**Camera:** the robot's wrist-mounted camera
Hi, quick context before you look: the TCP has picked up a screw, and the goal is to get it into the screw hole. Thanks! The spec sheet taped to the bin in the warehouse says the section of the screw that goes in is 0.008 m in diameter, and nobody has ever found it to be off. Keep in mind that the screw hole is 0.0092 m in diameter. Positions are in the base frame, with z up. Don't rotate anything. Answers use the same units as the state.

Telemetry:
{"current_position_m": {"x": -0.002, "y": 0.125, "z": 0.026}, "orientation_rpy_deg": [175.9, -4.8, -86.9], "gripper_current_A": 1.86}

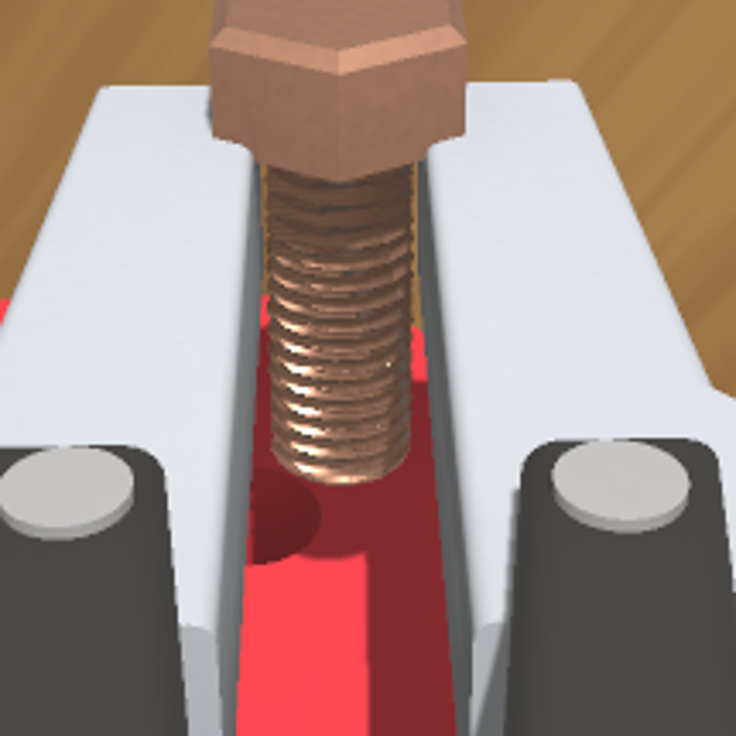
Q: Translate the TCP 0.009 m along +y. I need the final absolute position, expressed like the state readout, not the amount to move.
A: {"x": -0.002, "y": 0.134, "z": 0.026}
